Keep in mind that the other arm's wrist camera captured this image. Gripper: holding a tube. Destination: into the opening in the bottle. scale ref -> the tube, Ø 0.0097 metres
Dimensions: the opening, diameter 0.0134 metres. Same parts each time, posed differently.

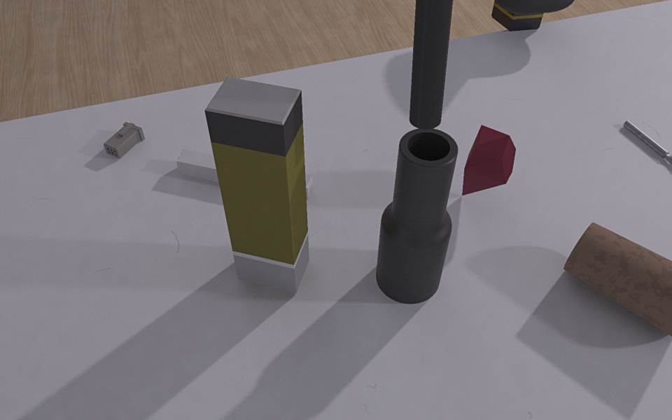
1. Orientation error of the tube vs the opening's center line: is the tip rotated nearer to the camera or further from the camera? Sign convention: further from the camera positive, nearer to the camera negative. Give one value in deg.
-4.2
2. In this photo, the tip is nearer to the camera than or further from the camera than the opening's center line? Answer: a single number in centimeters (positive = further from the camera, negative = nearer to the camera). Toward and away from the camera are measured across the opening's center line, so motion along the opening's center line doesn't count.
0.16
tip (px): [425, 120]
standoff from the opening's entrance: 0.89 cm

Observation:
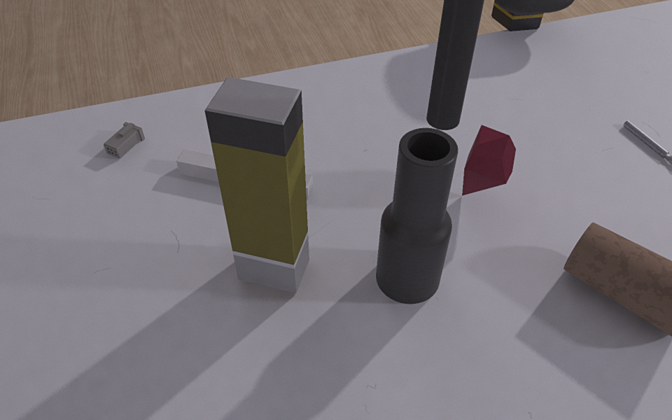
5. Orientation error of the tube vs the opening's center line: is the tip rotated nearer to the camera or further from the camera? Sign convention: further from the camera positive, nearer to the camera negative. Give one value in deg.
0.0
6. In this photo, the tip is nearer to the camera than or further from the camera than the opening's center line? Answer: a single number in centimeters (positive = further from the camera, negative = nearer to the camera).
-0.35
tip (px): [443, 119]
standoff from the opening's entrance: 1.41 cm

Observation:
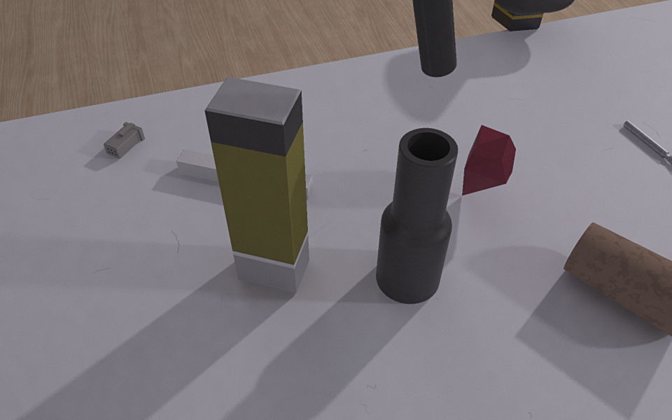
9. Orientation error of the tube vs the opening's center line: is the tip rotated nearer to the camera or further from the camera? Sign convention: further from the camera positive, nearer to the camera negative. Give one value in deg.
8.1
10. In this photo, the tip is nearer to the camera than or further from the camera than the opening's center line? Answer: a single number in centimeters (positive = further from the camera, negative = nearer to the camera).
-0.16
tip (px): [438, 65]
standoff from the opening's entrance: 3.10 cm

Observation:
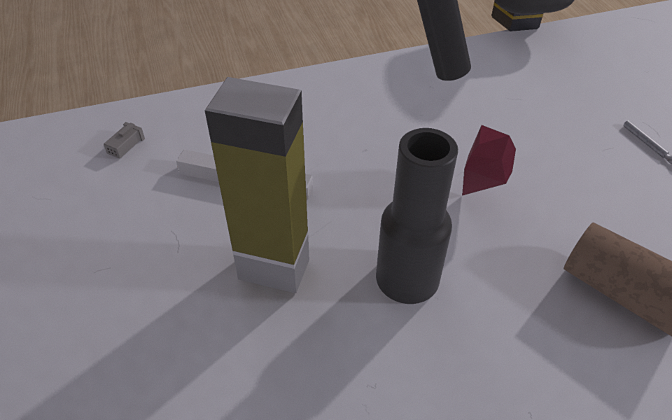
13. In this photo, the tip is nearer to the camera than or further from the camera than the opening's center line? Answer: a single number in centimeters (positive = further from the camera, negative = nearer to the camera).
-0.08
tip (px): [453, 70]
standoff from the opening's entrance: 2.95 cm
